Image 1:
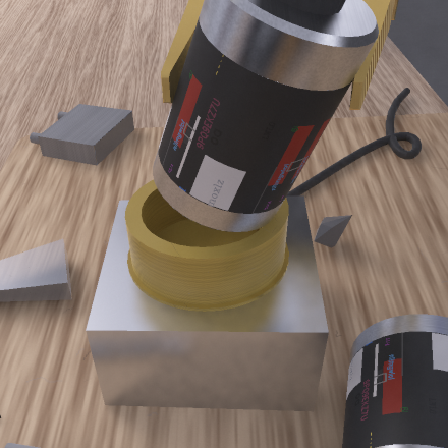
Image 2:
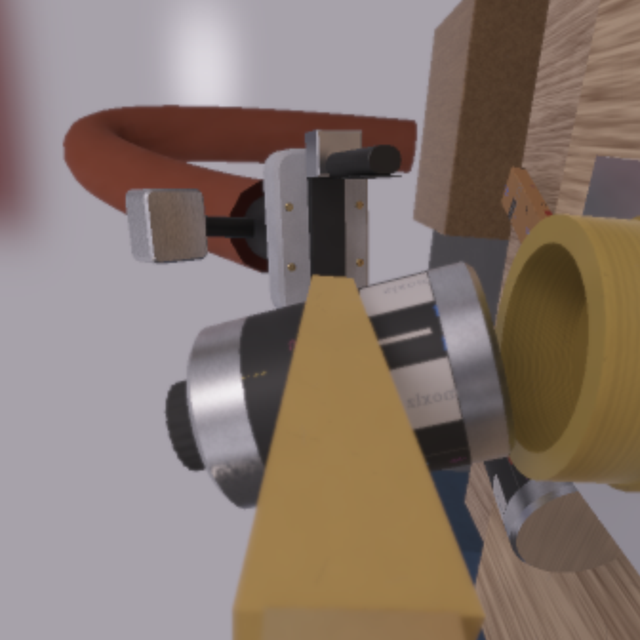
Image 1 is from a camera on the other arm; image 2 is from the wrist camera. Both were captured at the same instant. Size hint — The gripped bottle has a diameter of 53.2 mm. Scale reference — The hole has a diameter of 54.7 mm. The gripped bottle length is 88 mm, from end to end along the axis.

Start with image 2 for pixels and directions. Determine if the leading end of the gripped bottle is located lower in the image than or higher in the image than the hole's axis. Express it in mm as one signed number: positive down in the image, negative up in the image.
+3.0
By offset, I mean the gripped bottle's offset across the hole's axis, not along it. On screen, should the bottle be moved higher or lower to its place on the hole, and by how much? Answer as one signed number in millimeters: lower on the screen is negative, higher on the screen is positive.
+3.0 mm
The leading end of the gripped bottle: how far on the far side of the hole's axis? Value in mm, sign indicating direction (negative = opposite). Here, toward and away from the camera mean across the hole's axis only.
+3.8
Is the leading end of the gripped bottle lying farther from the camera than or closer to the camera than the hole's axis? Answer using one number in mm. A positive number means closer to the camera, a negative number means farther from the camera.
-3.8
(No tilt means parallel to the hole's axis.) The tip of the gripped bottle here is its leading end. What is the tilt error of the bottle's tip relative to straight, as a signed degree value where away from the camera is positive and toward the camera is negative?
-13°
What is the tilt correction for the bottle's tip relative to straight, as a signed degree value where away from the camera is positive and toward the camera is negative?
+13°
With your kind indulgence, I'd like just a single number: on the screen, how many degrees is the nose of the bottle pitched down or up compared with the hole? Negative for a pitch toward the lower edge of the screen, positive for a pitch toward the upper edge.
+17°
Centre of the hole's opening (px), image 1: (205, 207)
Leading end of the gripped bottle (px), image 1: (214, 188)
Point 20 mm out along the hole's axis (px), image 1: (204, 165)
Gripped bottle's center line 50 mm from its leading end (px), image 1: (264, 73)
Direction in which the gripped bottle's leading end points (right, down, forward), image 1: [-0.24, 0.60, 0.76]
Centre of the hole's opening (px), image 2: (536, 348)
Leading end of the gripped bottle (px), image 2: (490, 357)
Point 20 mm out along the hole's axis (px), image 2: (462, 344)
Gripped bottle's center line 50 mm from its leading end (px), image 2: (313, 397)
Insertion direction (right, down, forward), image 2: [1.00, 0.06, 0.08]
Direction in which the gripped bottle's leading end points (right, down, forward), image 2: [0.96, -0.22, -0.15]
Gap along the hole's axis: 10.9 mm
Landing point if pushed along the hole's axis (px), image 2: (530, 359)
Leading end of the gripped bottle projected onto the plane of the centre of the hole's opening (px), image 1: (215, 210)
